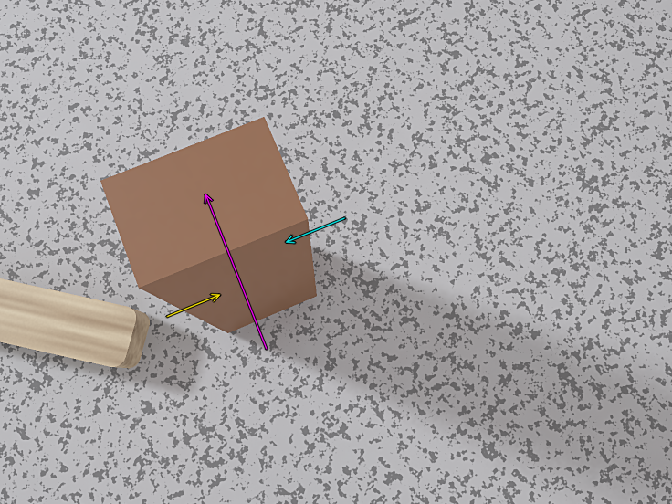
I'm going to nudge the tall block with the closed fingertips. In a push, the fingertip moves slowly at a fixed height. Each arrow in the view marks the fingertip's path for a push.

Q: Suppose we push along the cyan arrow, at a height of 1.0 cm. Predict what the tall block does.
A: It slides, and turns counterclockwise by about 15° (seen from above).
